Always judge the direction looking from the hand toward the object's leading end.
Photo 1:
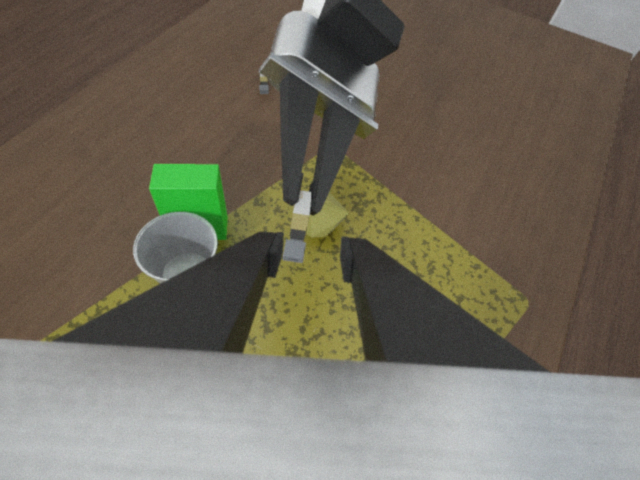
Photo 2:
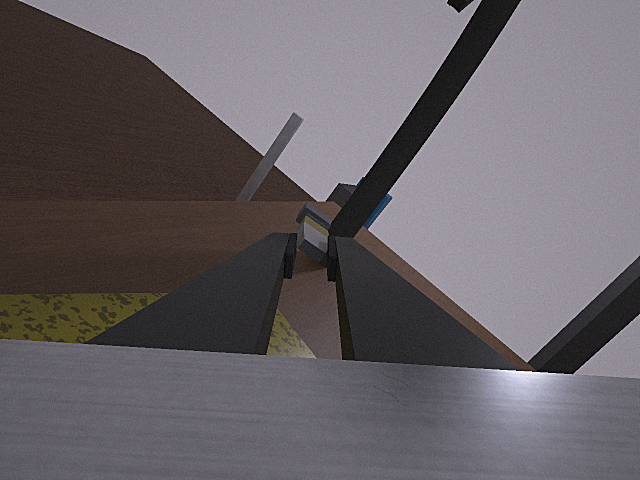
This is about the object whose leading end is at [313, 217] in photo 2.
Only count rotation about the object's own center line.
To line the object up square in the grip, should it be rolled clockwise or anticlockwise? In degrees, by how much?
32° anticlockwise
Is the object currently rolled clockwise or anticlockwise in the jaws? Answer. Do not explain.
Clockwise
